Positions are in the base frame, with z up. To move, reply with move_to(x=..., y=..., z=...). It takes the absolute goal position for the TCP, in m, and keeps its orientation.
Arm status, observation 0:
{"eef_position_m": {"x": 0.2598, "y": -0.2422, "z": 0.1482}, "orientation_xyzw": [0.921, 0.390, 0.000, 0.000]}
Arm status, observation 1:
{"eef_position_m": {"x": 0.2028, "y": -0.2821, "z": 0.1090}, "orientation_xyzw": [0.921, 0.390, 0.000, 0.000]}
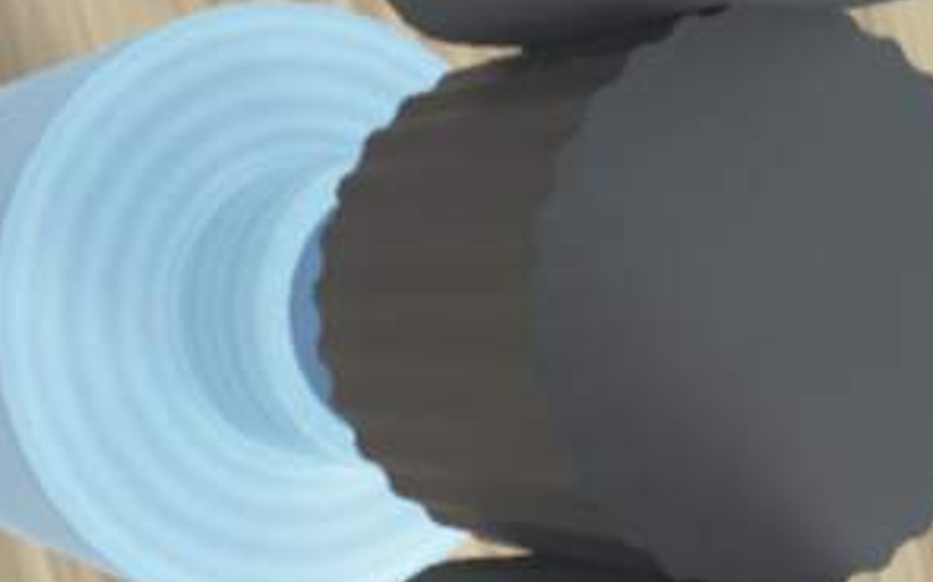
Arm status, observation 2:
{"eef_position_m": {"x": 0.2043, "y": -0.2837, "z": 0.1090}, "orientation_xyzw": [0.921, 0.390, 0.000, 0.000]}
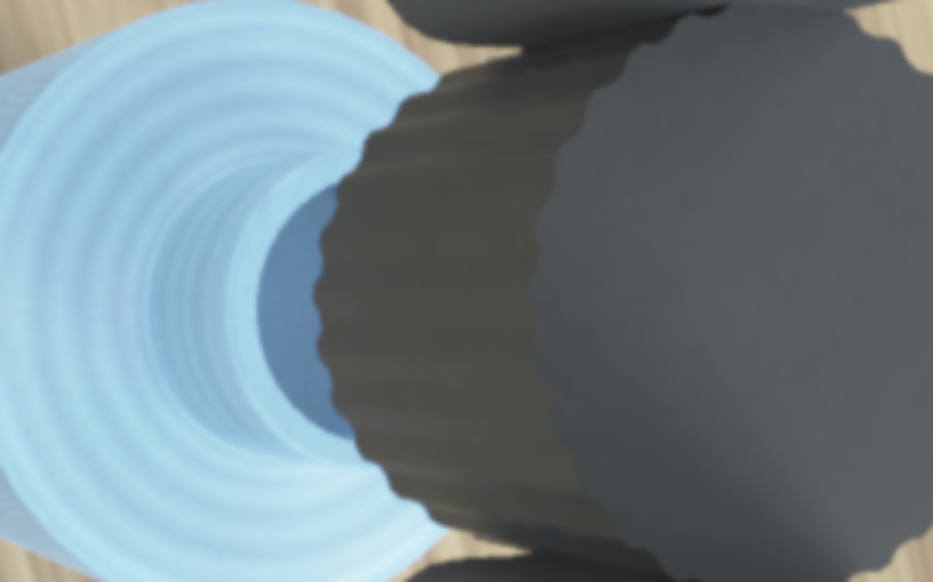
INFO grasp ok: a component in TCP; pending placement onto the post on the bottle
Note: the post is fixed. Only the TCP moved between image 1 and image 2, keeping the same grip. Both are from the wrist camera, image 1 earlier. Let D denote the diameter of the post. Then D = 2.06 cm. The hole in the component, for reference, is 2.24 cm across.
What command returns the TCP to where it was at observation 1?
move_to(x=0.2028, y=-0.2821, z=0.1090)
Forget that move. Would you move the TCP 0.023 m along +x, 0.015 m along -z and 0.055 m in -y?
move_to(x=0.2273, y=-0.3387, z=0.0940)
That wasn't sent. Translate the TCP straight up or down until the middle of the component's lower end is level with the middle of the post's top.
move_to(x=0.2043, y=-0.2837, z=0.0905)
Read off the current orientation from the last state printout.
[0.921, 0.390, 0.000, 0.000]
